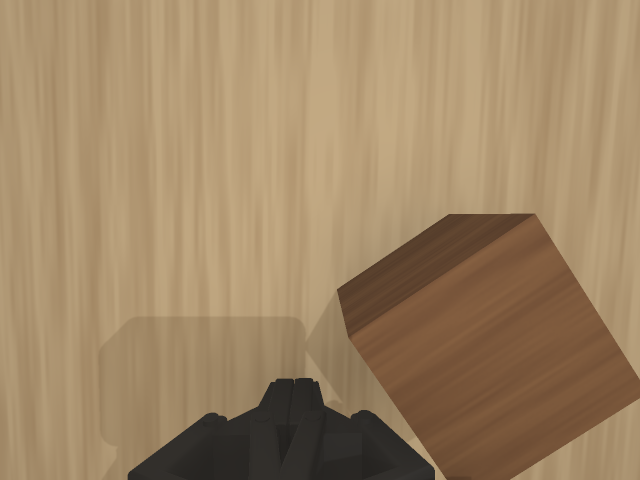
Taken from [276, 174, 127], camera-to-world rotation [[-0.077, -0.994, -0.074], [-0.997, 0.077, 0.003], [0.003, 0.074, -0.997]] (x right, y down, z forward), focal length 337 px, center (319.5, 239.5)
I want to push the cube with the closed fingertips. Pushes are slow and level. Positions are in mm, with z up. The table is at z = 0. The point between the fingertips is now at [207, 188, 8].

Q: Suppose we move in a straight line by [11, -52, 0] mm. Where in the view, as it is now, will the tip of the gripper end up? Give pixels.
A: [433, 366]

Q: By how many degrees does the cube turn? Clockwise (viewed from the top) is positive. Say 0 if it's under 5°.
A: -57

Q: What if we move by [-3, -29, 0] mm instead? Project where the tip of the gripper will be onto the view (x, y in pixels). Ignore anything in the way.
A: [374, 406]
